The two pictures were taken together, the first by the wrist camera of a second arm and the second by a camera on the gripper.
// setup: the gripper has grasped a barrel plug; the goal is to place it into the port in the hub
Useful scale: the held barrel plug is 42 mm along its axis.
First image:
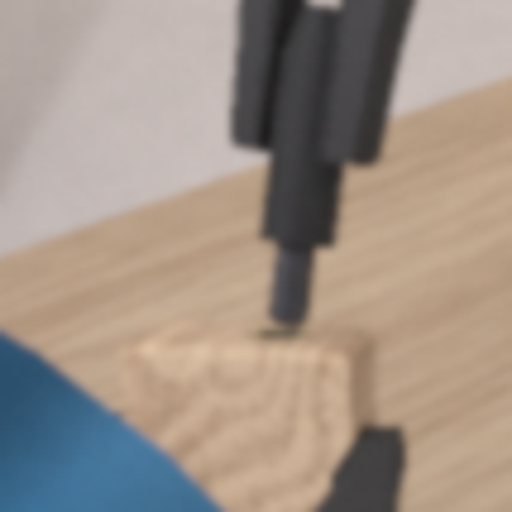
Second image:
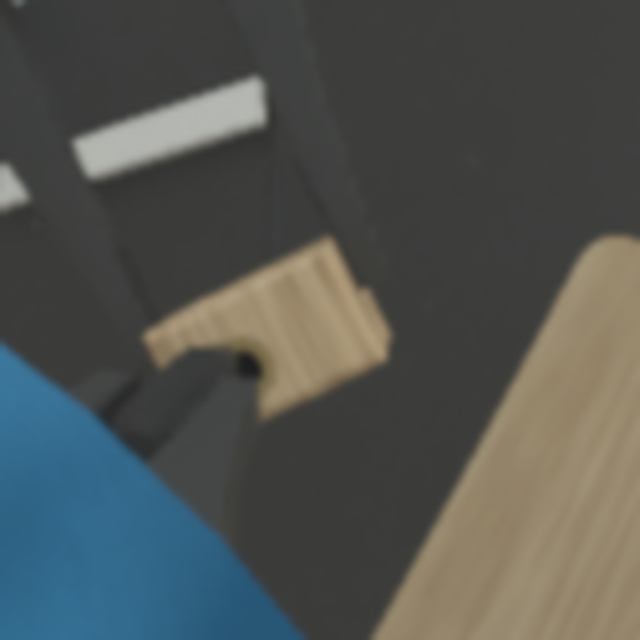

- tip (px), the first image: (287, 324)
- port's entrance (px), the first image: (279, 334)
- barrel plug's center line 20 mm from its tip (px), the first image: (305, 175)
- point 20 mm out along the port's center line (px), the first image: (276, 187)
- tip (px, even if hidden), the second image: (221, 360)
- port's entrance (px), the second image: (243, 369)
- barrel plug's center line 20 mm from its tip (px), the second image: (186, 400)
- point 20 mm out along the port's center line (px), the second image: (223, 395)
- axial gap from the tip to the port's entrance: 2 mm
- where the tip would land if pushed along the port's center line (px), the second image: (223, 357)
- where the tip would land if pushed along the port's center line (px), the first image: (288, 339)
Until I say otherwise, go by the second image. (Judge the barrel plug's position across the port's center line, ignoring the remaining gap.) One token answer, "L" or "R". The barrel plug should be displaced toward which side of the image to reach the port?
R
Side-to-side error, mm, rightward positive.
-3 mm
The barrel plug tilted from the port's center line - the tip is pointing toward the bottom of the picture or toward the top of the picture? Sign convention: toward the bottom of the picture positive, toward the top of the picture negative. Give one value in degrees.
-6
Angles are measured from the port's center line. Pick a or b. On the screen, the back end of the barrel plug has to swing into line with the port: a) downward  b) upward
b
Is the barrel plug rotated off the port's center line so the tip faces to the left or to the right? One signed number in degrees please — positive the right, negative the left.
5
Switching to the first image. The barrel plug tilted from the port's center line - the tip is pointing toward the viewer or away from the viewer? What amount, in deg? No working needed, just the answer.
1° toward
